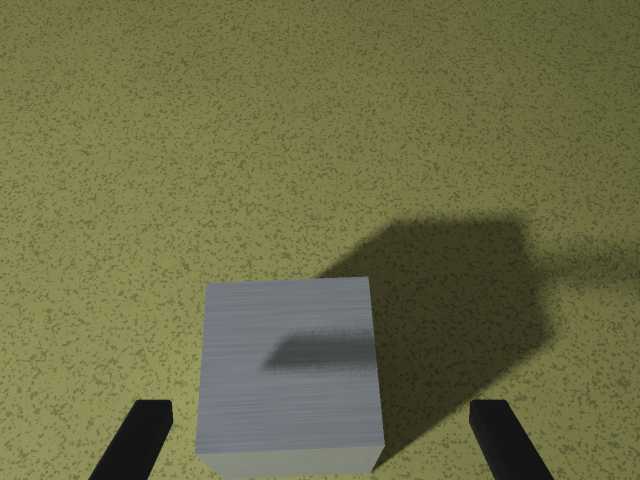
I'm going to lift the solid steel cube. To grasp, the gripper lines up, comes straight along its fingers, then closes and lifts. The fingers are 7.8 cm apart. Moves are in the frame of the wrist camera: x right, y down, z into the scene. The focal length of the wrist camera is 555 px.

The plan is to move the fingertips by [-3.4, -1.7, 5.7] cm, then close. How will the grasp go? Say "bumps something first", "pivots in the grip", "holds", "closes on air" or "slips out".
bumps something first
